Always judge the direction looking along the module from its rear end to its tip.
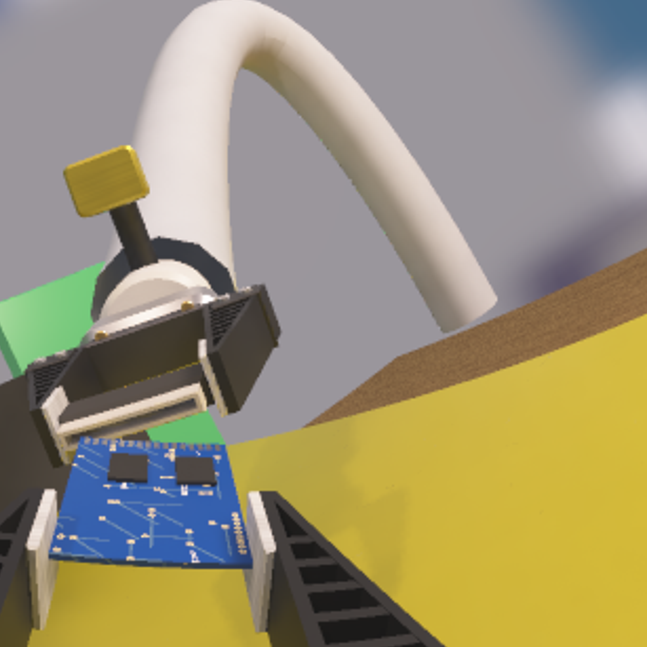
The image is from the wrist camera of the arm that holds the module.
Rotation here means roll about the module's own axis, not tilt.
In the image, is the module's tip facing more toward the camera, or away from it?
away
